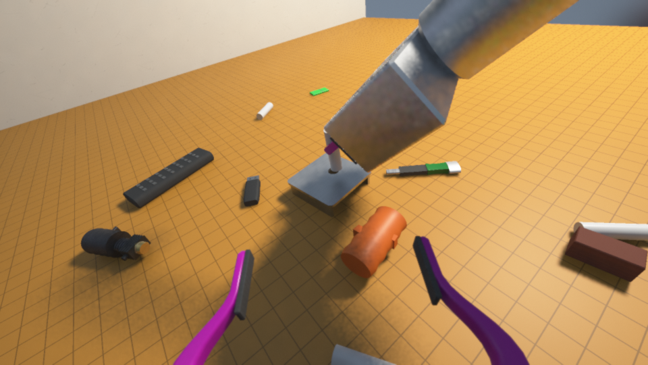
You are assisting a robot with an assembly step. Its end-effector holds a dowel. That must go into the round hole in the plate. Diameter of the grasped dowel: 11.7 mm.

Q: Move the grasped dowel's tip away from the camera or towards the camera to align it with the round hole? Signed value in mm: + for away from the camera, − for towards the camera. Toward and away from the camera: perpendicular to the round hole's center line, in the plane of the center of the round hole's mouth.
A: +11.0
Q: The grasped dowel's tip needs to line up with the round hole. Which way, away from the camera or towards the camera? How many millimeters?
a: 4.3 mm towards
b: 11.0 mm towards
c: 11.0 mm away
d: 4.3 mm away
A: c
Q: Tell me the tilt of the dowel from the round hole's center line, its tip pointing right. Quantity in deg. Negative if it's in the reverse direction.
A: +2
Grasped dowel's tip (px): (336, 167)
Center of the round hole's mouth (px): (333, 170)
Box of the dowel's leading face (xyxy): [330, 164, 342, 171]
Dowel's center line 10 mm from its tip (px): (335, 159)
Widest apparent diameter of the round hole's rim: 11 px
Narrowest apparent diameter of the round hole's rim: 7 px
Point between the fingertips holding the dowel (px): (330, 146)
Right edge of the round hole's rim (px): (339, 169)
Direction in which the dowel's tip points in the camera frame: [0.16, 0.75, 0.64]
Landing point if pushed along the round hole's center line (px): (337, 176)
